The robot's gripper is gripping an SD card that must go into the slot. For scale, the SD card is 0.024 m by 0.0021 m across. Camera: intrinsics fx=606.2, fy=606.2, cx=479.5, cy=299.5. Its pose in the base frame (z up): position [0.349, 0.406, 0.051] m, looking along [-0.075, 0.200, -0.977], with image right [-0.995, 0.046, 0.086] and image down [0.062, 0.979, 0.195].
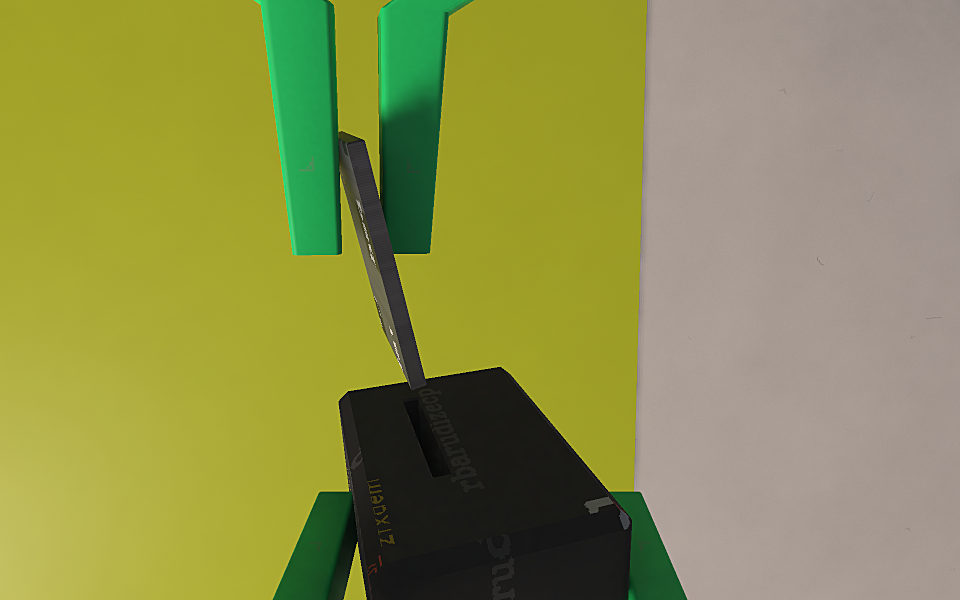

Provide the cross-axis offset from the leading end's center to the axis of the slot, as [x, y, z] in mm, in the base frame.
[-2.4, -0.4, -3.3]
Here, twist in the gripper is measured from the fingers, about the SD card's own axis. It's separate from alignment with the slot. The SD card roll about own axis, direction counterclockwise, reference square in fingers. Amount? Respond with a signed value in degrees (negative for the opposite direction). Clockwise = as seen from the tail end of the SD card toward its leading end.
6
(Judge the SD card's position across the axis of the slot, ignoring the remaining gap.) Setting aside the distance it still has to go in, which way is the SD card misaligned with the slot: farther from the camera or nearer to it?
Nearer
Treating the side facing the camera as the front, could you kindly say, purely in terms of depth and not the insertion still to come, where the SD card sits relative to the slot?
In front of it
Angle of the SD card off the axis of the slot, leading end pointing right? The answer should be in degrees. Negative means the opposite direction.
9
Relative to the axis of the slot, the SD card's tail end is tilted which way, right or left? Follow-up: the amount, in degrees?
left, 9 deg
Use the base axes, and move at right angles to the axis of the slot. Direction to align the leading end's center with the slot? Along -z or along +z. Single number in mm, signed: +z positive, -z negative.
-3.3
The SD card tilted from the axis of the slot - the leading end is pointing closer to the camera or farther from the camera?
farther
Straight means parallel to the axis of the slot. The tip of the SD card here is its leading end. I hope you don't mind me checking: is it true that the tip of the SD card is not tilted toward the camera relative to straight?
Yes
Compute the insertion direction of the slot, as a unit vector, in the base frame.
[0.00, 0.99, -0.12]
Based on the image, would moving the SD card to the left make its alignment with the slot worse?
Yes
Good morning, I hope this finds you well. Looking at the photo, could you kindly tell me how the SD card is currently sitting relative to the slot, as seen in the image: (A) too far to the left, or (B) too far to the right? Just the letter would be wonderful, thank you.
A
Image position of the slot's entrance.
[424, 432]
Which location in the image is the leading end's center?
[402, 354]
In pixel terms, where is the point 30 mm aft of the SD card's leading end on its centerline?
[348, 151]
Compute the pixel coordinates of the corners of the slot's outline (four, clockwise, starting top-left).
[403, 400], [417, 397], [451, 472], [433, 476]
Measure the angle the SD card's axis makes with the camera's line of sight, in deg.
66 deg
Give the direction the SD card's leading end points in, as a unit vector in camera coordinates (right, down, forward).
[0.19, 0.91, 0.36]
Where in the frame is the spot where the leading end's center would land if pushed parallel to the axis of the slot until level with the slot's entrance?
[409, 444]
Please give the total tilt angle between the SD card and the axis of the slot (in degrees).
9 deg
